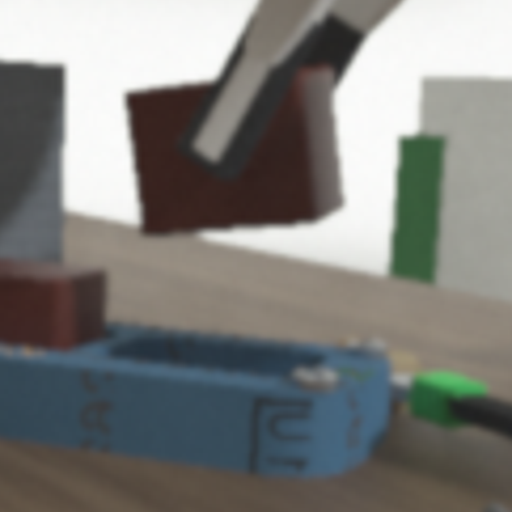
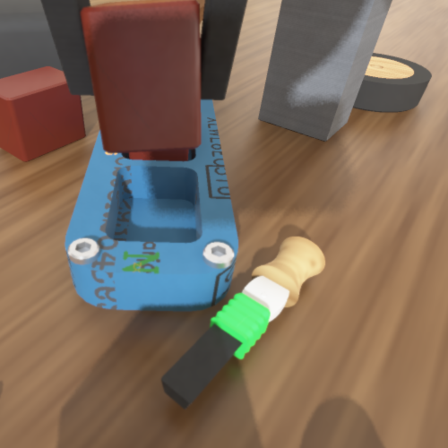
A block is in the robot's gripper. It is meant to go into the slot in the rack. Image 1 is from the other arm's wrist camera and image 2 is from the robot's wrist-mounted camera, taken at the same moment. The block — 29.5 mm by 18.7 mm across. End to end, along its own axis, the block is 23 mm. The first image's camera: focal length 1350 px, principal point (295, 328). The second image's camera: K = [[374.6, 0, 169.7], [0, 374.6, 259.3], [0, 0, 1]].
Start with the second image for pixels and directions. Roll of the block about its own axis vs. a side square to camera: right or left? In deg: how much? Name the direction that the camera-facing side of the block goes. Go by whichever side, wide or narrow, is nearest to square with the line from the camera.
left, 3.9°
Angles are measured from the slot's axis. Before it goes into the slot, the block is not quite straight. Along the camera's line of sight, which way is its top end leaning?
Away from the camera
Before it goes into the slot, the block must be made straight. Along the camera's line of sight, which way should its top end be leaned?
Toward the camera
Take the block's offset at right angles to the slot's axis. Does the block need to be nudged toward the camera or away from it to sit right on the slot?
Away from it
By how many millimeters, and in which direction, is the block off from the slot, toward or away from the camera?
4 mm toward the camera
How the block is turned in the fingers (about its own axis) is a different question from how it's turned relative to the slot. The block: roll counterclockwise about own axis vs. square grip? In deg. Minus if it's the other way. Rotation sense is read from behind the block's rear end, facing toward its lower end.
-0.4
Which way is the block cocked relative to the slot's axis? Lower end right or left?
right
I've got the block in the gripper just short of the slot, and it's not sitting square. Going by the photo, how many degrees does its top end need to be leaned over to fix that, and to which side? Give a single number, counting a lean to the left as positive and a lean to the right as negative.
-5.1°
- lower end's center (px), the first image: (245, 223)
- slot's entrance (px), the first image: (213, 355)
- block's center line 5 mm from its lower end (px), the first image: (241, 191)
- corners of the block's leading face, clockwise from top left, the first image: (142, 237), (184, 220), (345, 208), (314, 226)
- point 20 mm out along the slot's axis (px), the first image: (219, 232)
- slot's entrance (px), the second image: (155, 199)
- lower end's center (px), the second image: (155, 128)
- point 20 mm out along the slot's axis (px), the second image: (156, 127)
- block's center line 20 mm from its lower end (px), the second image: (146, 20)
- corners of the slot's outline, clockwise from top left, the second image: (118, 165), (197, 167), (203, 243), (102, 240)
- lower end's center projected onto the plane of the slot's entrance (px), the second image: (154, 209)
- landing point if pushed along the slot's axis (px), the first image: (239, 358)
